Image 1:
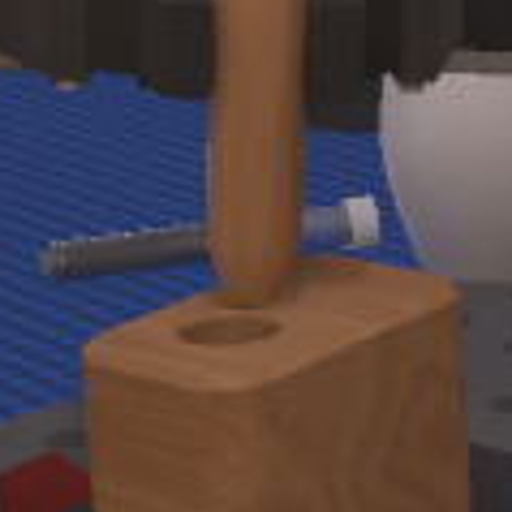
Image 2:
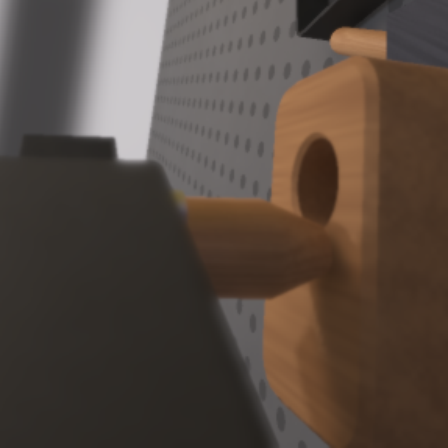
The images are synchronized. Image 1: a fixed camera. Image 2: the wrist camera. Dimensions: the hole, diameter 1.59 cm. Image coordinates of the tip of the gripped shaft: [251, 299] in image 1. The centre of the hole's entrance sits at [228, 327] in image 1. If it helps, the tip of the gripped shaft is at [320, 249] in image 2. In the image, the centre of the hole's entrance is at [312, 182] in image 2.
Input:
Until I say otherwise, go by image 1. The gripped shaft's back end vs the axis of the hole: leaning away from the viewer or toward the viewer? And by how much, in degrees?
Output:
away, 4 deg
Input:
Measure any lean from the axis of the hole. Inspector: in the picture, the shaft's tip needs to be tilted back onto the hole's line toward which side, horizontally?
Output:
Right
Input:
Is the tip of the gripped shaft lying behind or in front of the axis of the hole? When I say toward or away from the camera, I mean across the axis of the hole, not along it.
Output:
behind
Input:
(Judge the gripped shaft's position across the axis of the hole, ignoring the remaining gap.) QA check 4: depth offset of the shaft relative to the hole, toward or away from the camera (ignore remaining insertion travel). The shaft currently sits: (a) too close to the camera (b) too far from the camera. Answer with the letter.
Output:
b
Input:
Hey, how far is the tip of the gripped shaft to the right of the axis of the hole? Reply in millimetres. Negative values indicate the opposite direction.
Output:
3.9
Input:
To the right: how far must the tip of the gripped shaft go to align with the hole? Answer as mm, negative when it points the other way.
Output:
-3.9
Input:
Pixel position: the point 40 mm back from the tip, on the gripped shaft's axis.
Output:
[258, 51]
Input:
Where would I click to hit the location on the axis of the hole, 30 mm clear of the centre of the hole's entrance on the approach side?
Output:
[215, 141]
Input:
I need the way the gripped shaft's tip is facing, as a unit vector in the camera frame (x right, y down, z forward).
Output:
[-0.03, 0.99, 0.13]
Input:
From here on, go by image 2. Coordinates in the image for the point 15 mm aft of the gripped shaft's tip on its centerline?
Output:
[227, 246]
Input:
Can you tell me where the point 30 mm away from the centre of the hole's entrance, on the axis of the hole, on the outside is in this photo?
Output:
[142, 157]
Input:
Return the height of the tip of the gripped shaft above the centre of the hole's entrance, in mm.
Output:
0.6 mm
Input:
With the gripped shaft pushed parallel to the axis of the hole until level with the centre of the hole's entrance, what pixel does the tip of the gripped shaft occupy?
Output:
[324, 249]
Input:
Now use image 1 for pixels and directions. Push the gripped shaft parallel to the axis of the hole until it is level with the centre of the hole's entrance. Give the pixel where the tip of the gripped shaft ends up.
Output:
[252, 302]
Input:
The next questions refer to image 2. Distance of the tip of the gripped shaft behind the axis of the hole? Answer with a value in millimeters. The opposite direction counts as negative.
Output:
-5.4
